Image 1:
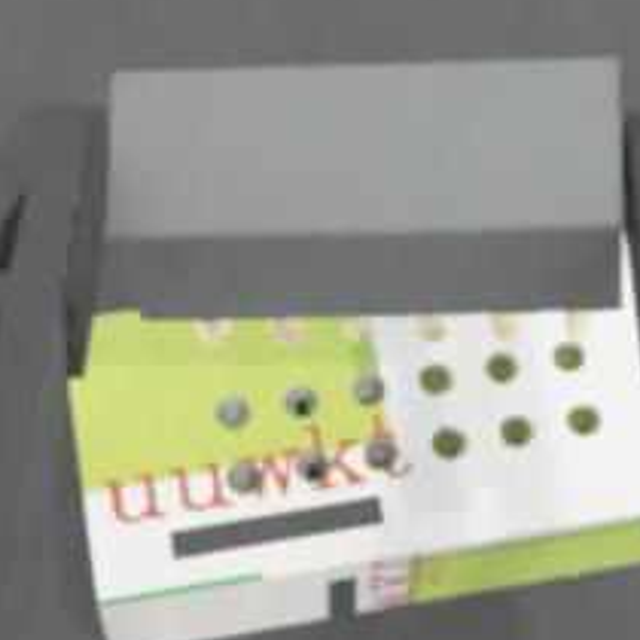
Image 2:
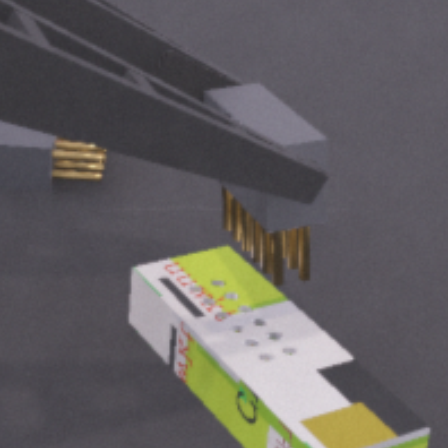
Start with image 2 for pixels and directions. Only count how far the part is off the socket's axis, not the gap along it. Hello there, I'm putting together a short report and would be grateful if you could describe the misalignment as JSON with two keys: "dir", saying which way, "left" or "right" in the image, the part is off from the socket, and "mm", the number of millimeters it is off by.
{"dir": "right", "mm": 3.2}
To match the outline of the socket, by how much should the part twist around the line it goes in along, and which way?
Anticlockwise, 11°.
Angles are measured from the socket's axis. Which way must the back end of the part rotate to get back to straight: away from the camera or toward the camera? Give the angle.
Toward the camera, 4°
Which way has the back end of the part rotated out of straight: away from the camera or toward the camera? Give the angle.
Away from the camera, 4°
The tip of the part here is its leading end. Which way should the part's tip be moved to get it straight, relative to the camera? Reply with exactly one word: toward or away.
away
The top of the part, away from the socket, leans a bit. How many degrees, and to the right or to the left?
6° to the left
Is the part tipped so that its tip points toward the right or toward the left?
Its tip points toward the right.
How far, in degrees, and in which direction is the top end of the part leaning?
6° to the left
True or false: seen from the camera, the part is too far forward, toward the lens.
False
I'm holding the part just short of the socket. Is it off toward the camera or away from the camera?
It's off away from the camera.
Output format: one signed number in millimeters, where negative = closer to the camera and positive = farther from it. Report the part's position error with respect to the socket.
2.8
